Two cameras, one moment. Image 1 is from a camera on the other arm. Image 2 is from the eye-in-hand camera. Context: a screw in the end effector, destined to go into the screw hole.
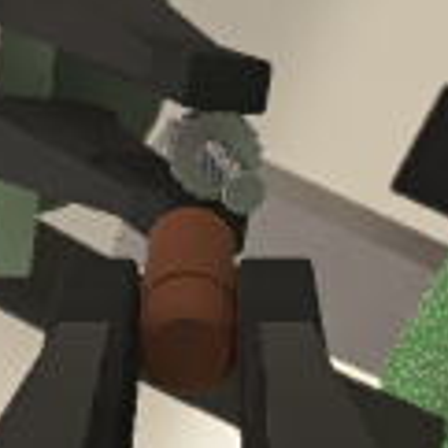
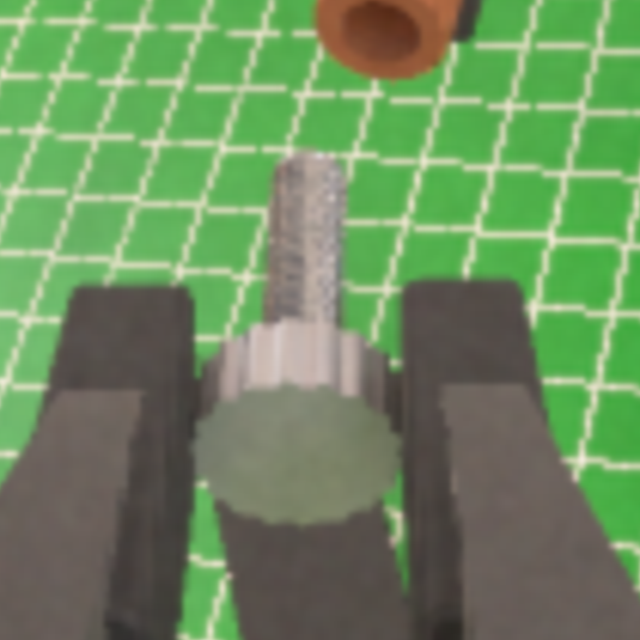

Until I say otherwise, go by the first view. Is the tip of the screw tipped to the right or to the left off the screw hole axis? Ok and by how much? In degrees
Right, 9.0 deg
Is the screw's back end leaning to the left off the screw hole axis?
Yes
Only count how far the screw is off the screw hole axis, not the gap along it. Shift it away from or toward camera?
Away
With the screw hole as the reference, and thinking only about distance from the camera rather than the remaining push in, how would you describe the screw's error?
Closer to the camera than the target
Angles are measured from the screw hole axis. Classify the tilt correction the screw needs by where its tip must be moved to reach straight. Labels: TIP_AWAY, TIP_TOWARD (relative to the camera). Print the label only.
TIP_AWAY
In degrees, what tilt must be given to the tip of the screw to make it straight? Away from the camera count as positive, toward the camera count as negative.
+9.6°
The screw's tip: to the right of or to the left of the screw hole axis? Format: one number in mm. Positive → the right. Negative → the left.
+6.9
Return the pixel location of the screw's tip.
(244, 193)
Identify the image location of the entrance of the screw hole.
(191, 245)
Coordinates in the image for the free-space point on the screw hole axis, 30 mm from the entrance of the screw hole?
(194, 155)
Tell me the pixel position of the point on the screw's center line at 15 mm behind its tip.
(225, 168)
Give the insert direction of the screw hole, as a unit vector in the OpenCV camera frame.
[0.02, 0.45, -0.89]
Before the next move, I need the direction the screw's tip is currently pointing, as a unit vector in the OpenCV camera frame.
[0.17, 0.29, -0.94]
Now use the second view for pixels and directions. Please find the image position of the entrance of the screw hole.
(380, 32)
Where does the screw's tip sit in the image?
(309, 177)
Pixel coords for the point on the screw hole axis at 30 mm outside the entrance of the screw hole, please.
(296, 327)
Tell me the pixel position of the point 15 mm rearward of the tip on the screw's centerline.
(303, 310)
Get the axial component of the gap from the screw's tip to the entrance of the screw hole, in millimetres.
10.4 mm
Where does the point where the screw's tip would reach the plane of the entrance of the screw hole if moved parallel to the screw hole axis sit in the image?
(336, 85)
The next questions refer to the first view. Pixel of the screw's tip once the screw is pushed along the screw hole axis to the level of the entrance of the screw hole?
(246, 227)
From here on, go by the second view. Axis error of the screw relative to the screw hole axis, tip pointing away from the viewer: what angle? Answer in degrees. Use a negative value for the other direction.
+9.5
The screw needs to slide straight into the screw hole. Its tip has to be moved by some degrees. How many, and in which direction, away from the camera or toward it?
9.5 degrees, toward the camera.
